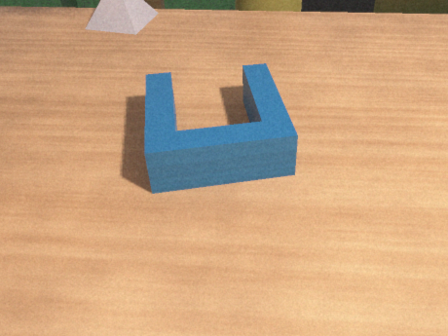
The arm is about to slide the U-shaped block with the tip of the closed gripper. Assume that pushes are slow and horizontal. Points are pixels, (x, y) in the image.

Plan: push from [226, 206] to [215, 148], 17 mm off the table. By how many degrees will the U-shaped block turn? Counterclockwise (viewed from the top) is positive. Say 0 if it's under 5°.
0
